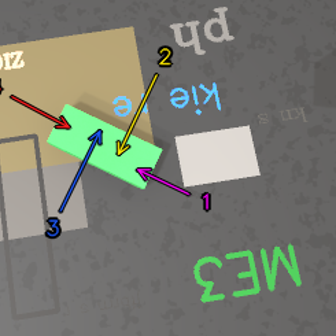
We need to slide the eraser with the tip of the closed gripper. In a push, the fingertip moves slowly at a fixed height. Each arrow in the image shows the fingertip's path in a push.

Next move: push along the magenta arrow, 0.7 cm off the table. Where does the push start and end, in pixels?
From [189, 194] to [138, 169]

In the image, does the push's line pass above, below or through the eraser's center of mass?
Through it

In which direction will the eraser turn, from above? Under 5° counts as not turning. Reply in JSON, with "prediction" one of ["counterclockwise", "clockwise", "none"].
{"prediction": "none"}
